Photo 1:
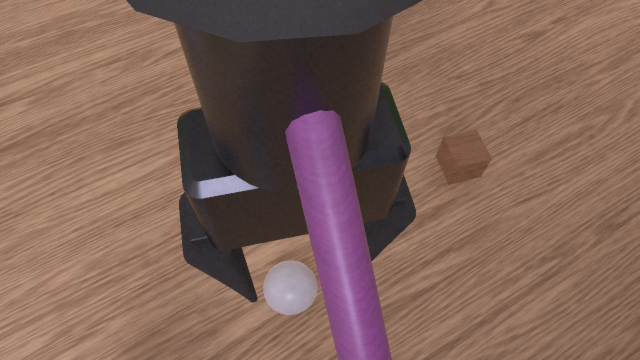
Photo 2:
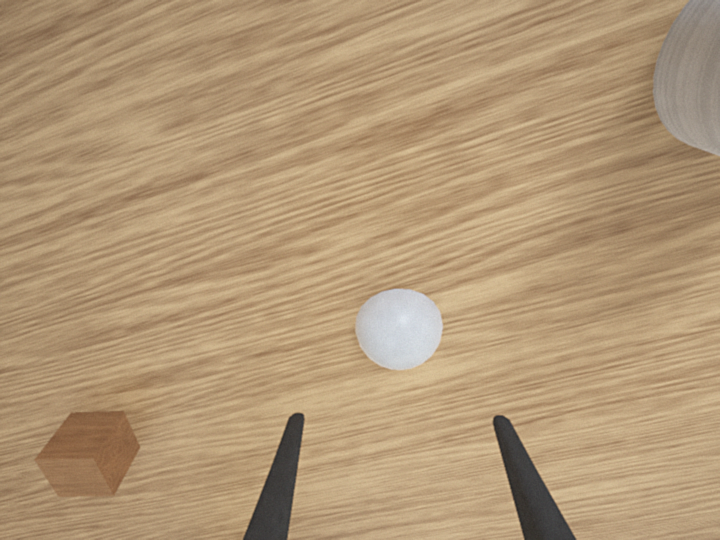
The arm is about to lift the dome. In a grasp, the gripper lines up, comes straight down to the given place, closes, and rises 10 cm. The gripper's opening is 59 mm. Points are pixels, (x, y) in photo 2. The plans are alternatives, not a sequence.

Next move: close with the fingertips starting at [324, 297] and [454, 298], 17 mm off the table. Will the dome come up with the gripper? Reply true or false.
false

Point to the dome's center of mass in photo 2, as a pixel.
[399, 335]

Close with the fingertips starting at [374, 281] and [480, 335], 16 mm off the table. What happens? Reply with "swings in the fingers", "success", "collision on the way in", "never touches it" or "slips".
never touches it
